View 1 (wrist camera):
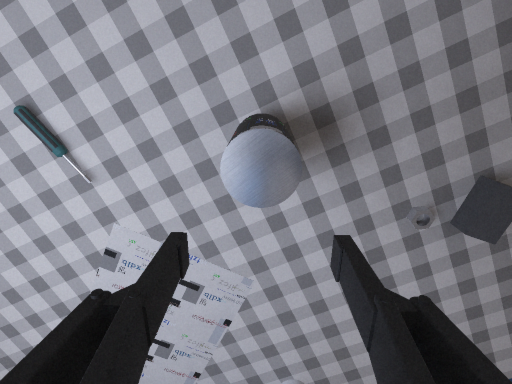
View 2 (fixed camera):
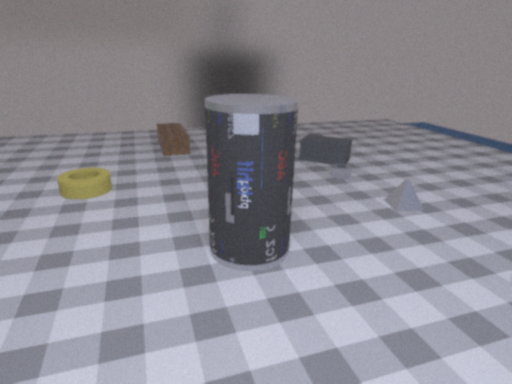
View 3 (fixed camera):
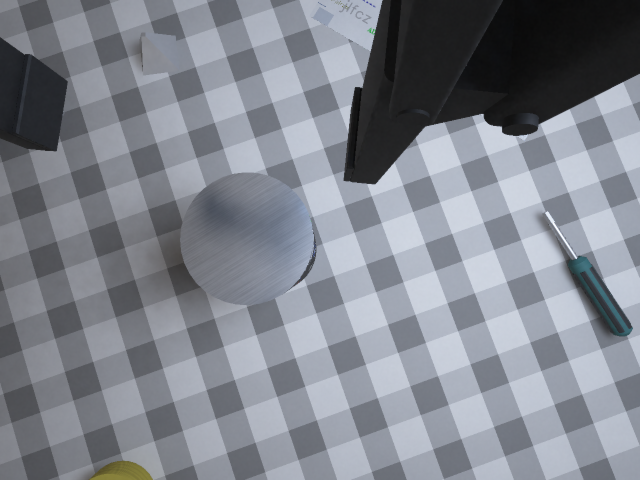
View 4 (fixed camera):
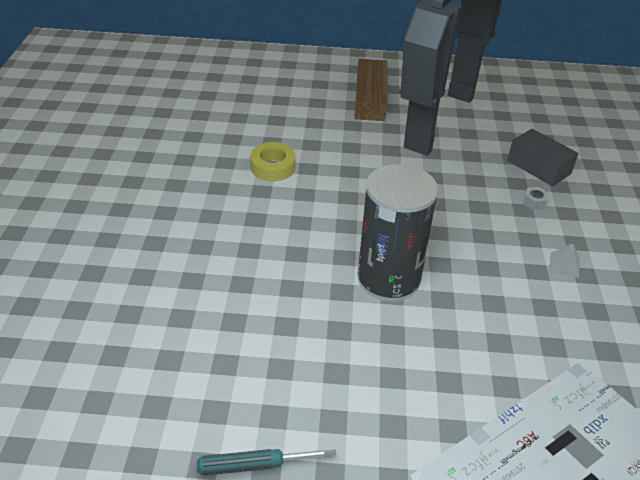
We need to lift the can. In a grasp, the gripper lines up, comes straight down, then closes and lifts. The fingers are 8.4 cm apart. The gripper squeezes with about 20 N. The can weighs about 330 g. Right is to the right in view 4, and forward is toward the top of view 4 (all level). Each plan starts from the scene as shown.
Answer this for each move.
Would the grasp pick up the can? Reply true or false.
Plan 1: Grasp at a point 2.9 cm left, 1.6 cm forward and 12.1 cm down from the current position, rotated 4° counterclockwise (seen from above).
true
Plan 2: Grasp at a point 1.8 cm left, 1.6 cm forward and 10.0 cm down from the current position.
true
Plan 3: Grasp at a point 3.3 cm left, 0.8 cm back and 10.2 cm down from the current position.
false
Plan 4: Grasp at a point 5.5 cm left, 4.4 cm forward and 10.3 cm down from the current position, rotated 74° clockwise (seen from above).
false
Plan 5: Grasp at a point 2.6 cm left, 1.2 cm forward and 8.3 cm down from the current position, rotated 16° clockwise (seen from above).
true
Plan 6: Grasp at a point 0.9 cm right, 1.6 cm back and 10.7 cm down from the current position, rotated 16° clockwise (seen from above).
false
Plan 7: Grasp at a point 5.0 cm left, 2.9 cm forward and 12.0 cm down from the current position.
false
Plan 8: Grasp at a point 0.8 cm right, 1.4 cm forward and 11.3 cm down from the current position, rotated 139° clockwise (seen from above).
false
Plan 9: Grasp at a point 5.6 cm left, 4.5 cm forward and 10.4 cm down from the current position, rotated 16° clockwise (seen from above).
false
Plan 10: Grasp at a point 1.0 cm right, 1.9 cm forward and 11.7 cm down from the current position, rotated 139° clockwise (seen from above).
false
